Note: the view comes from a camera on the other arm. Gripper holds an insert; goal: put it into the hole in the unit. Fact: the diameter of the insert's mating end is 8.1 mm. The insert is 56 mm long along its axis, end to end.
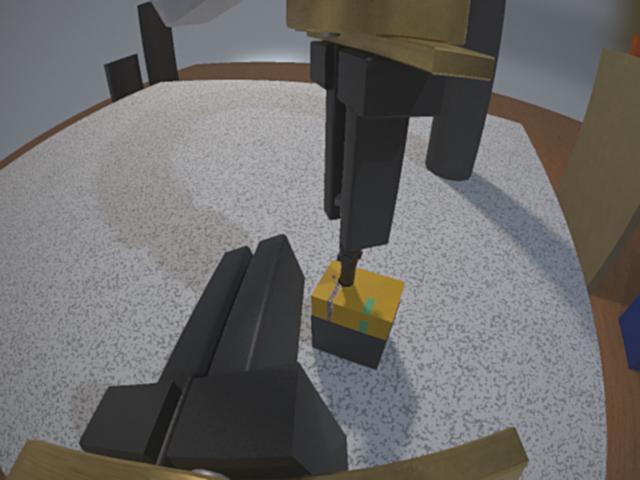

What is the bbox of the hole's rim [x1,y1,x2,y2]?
[337, 274, 354, 287]
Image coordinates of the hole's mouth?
[346, 280]
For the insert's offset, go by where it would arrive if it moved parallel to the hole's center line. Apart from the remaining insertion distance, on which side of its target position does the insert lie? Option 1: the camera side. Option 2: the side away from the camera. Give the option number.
1
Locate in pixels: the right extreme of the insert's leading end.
[354, 280]
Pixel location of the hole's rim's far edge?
[346, 274]
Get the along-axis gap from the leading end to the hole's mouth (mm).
2.9 mm
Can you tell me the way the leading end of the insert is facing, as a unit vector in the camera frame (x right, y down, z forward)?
[-0.01, 0.76, 0.65]
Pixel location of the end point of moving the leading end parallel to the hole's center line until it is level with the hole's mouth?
[346, 283]
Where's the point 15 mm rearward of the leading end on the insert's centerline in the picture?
[349, 260]
